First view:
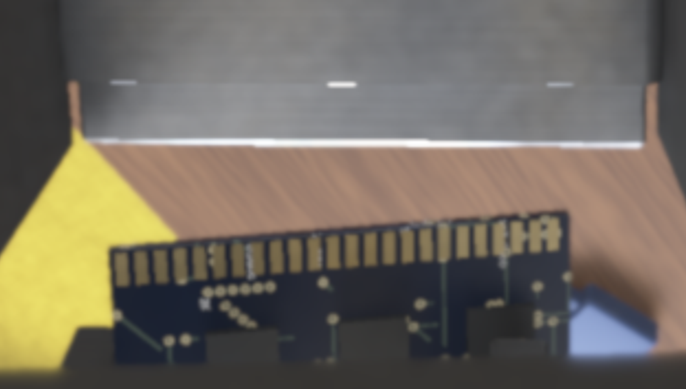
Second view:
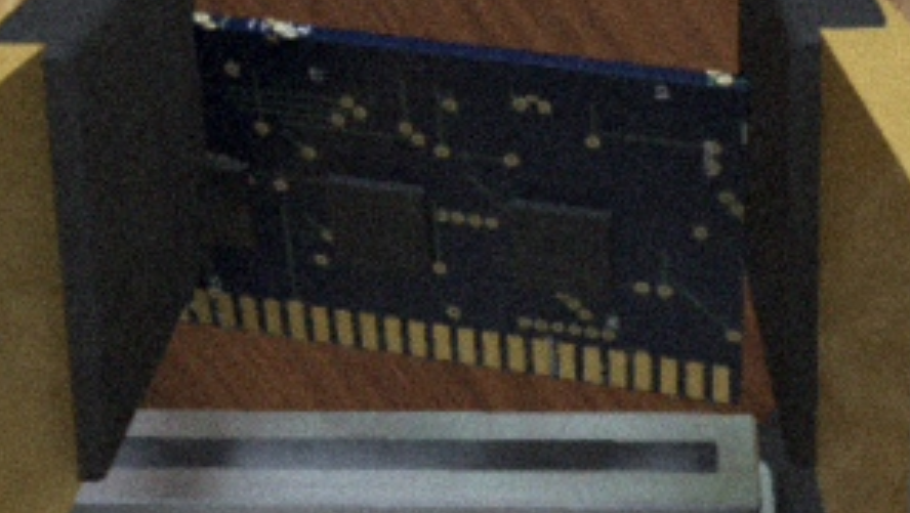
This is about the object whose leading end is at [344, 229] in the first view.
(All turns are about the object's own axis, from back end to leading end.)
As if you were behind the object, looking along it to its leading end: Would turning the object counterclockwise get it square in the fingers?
yes

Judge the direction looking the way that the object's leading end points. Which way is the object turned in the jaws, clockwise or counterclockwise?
clockwise

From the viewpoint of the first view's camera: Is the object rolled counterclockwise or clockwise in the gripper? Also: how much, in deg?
counterclockwise, 14 degrees

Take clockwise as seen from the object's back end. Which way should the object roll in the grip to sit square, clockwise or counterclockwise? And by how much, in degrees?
counterclockwise, 14 degrees
